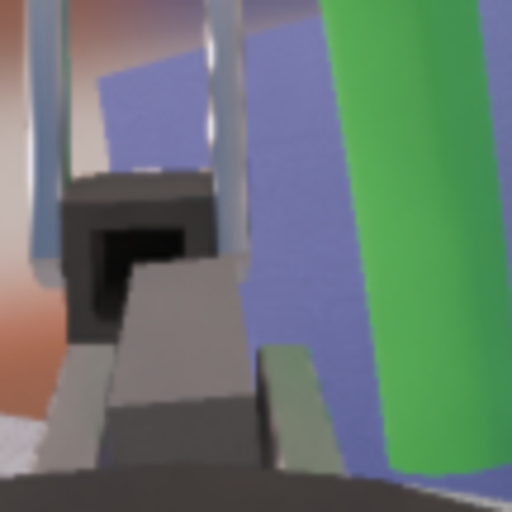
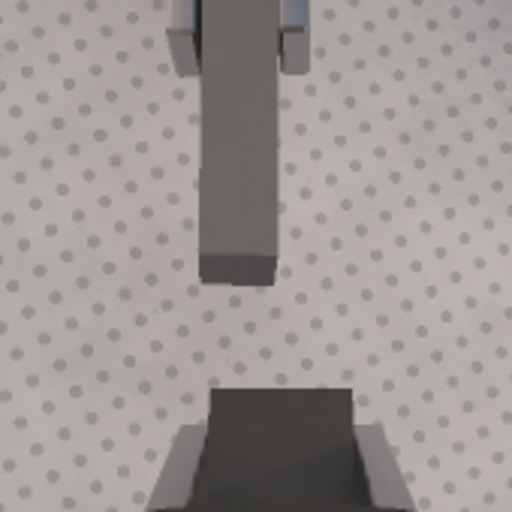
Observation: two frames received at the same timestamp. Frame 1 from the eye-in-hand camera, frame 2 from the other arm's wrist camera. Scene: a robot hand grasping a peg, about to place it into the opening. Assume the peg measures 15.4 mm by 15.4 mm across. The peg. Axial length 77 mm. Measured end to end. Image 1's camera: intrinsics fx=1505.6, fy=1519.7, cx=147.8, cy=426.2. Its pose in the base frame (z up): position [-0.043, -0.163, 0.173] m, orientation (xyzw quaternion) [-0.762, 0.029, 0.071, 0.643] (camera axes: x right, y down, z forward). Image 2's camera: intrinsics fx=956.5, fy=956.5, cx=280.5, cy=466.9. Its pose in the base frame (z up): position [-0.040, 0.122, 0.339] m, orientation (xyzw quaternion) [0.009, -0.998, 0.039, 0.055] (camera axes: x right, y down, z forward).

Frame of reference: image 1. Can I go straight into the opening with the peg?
Not yet. Turn the peg 3.4° clockwise, as seen from its rear end. Shift the peg 8.6 mm left. Then push it straight in.

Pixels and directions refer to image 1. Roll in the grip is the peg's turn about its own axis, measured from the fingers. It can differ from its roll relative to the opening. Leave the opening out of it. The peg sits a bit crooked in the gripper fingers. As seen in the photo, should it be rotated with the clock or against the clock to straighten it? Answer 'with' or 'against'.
with
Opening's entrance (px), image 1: x=138, y=275
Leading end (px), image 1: x=188, y=310
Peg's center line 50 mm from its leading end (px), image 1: x=188, y=400
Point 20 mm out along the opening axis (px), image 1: x=134, y=300
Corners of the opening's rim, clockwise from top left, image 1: x=89, y=229, x=184, y=226, x=187, y=320, x=94, y=323
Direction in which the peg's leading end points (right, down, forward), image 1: [0.03, -0.29, 0.96]
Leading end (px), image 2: x=237, y=270
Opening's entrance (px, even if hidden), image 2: x=280, y=406
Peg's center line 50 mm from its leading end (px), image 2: x=239, y=47
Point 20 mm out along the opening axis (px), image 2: x=280, y=309
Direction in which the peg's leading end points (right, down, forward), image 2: [0.00, 0.98, -0.20]
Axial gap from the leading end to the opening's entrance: 28.1 mm
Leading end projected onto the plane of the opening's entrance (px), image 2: x=236, y=406
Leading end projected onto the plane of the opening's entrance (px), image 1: x=189, y=274
